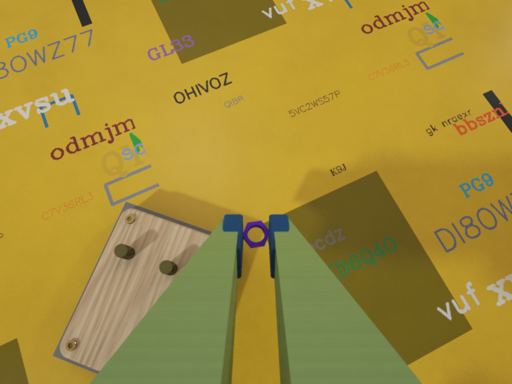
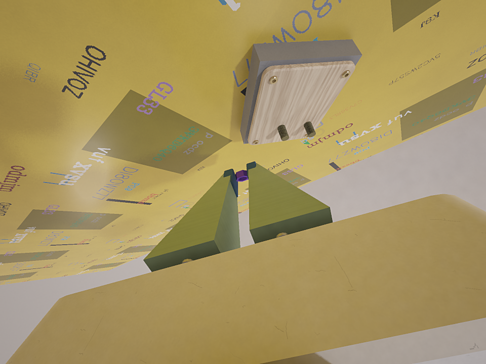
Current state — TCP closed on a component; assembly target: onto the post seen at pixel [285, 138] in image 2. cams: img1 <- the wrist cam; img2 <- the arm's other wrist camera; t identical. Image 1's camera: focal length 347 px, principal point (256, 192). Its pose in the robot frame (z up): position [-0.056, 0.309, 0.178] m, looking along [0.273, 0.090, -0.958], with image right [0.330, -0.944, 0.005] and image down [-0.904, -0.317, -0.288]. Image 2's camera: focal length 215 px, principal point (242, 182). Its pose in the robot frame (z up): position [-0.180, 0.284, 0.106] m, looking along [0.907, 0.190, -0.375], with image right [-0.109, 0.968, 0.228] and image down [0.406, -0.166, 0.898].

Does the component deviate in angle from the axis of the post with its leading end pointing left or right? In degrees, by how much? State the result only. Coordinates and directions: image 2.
Right, 0.9 degrees
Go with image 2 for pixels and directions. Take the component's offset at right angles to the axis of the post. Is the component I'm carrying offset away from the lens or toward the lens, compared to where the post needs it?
It's offset away from the lens.
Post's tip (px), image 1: (165, 266)
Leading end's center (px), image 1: (255, 235)
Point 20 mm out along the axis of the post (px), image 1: (152, 262)
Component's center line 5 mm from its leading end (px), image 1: (256, 233)
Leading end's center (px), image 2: (241, 172)
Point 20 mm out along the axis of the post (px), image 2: (294, 163)
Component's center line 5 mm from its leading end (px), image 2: (242, 178)
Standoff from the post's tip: 9.9 mm
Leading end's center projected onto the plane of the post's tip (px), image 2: (238, 161)
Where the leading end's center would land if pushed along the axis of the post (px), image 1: (255, 239)
